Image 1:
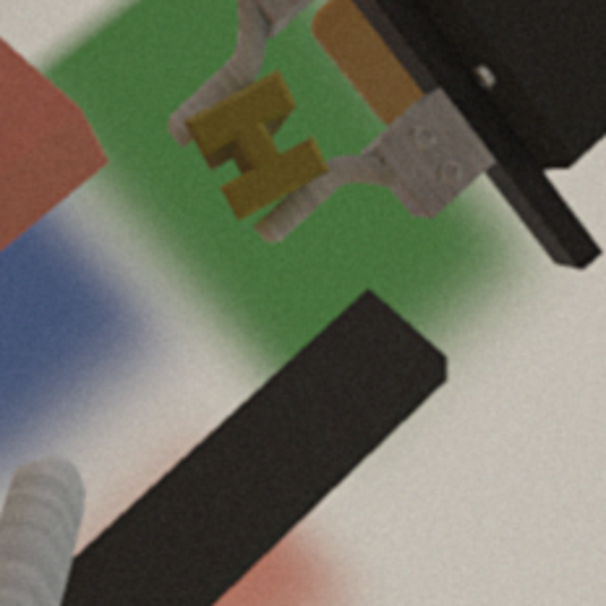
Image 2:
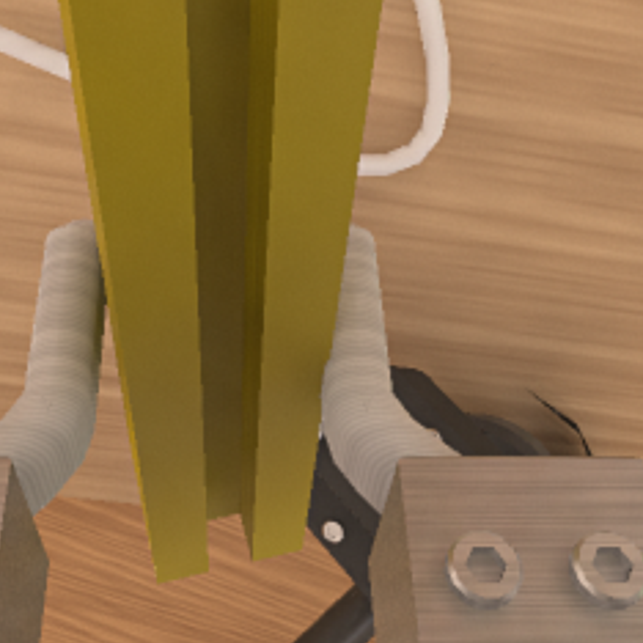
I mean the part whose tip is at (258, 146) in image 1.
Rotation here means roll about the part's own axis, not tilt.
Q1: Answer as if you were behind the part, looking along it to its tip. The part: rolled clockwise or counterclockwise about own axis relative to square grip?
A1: counterclockwise
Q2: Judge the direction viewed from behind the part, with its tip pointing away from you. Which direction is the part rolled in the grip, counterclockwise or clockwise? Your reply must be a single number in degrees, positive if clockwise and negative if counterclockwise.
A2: -14
